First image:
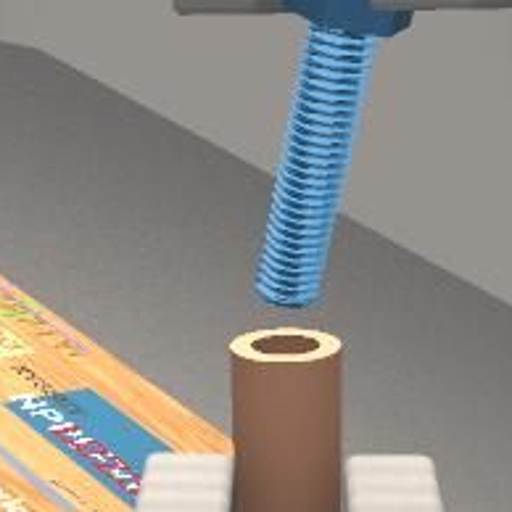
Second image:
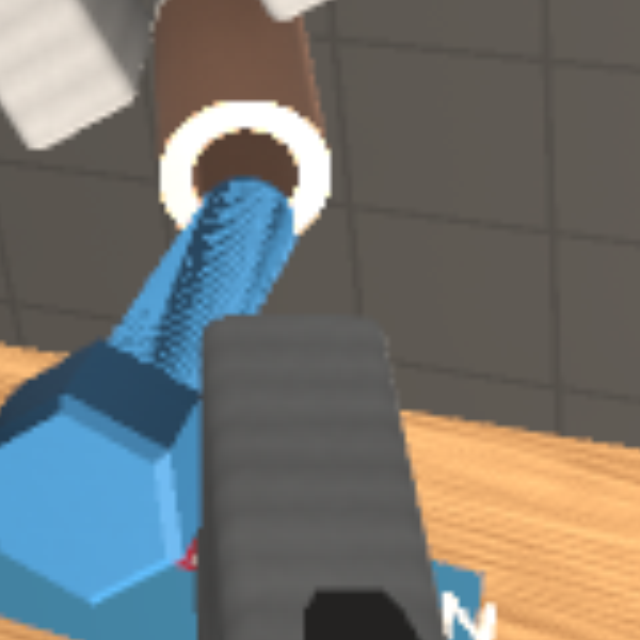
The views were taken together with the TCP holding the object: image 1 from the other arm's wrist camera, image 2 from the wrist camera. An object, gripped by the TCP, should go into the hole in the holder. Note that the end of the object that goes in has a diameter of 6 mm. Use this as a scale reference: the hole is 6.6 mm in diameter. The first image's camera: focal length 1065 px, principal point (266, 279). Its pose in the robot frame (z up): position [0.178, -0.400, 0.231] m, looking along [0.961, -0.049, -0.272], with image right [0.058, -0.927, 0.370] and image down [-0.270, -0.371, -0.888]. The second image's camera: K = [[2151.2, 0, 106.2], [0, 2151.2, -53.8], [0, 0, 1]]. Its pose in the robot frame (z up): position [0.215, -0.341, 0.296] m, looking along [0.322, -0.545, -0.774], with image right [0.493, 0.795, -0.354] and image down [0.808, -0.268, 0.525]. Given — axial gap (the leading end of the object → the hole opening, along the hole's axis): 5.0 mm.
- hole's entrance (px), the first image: (285, 344)
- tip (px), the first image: (285, 292)
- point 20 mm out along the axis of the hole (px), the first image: (281, 131)
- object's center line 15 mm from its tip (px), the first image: (318, 144)
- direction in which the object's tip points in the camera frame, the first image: [-0.18, 0.86, 0.48]
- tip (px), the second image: (249, 220)
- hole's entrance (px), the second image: (245, 176)
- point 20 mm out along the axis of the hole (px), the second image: (267, 367)
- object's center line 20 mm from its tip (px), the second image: (152, 379)
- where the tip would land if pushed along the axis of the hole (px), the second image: (244, 178)
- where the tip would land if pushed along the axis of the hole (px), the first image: (286, 344)
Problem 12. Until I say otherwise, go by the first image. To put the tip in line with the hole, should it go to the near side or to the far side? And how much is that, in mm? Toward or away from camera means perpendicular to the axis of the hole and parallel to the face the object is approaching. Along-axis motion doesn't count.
0 mm
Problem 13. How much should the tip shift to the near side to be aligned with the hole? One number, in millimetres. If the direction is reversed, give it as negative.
0
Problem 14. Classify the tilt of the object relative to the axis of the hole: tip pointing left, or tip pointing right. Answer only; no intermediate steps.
left
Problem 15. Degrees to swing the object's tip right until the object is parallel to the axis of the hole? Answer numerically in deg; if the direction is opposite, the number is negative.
+12
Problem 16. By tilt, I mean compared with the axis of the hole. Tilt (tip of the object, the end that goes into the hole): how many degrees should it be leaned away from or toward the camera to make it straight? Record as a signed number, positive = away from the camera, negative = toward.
-15°
